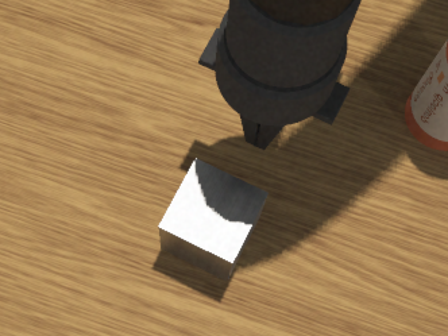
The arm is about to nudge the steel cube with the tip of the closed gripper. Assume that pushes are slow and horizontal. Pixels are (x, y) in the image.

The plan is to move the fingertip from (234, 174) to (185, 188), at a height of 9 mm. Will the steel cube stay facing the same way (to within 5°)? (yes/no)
no
